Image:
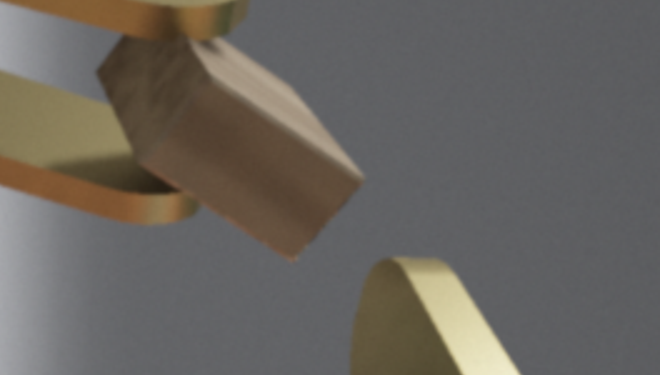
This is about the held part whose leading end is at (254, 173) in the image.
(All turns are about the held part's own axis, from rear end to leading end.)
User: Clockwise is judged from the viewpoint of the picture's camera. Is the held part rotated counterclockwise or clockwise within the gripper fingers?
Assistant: Clockwise
